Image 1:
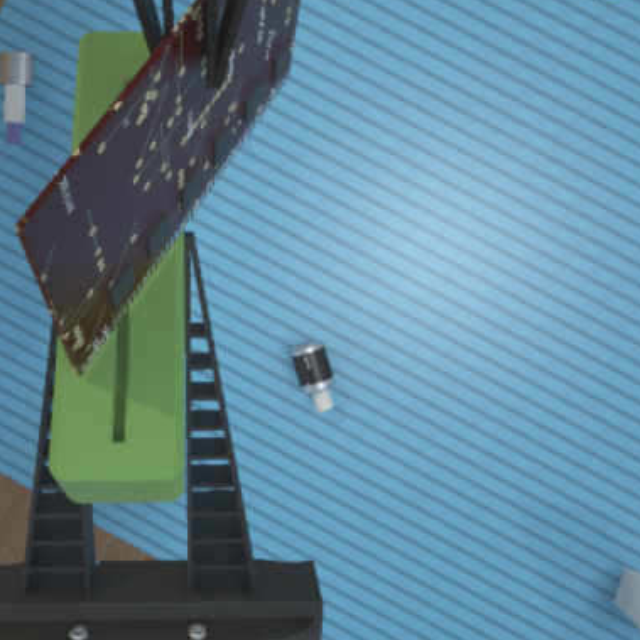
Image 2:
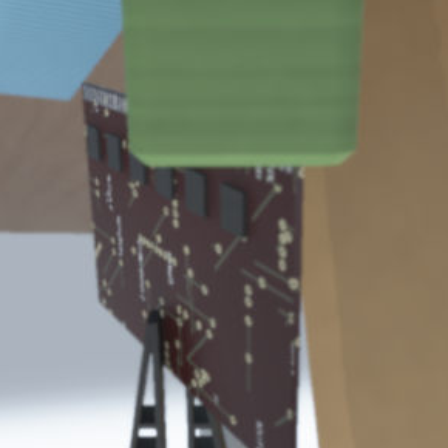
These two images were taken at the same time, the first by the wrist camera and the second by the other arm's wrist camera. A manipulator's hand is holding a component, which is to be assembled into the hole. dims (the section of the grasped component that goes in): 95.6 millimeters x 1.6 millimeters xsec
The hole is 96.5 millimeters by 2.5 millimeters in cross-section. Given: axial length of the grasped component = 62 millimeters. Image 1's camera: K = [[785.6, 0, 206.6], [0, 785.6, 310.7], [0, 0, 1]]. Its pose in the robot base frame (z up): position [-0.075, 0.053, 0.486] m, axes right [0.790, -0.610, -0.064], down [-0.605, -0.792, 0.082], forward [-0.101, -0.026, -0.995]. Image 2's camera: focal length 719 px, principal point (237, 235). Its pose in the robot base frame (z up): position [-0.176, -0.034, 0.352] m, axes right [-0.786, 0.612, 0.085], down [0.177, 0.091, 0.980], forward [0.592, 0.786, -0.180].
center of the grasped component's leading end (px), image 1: (191, 212)
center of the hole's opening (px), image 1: (125, 241)
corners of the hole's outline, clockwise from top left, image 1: (125, 86), (135, 86), (124, 433), (112, 433)
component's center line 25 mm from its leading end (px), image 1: (190, 148)
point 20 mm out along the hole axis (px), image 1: (117, 194)
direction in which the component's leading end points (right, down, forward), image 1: [-0.01, 0.42, 0.91]
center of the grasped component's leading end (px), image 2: (163, 106)
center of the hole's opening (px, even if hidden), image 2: (240, 100)
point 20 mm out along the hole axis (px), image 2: (240, 199)
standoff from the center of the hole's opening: 2.2 mm
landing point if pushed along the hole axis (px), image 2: (163, 95)
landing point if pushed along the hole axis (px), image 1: (191, 217)
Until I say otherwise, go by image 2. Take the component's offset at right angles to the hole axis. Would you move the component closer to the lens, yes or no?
Yes
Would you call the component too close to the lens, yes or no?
No
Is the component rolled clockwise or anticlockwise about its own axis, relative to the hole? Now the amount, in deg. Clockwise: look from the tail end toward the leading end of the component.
31 deg clockwise
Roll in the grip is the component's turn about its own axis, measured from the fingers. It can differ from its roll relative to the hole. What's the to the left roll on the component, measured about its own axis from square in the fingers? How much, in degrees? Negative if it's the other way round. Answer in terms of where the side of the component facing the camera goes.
-31
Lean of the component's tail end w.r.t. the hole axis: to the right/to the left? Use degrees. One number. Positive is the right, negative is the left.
0
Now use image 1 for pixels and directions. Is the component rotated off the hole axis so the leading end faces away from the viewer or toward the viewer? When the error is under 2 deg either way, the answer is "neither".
neither
